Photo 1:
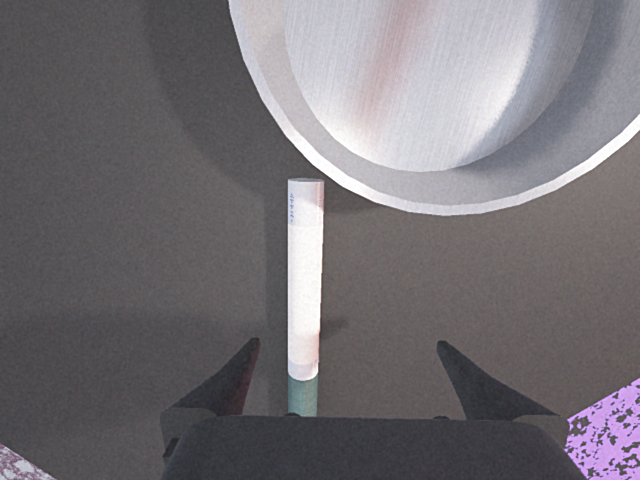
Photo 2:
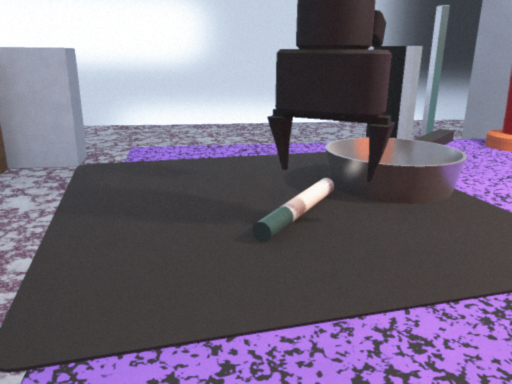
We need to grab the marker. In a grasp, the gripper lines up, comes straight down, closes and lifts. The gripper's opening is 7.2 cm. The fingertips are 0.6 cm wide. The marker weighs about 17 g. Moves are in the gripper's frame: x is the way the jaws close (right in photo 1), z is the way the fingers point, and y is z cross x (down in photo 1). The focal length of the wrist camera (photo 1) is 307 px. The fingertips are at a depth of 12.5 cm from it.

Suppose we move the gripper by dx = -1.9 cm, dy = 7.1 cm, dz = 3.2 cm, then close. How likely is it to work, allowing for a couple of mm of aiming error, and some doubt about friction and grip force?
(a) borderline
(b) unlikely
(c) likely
c
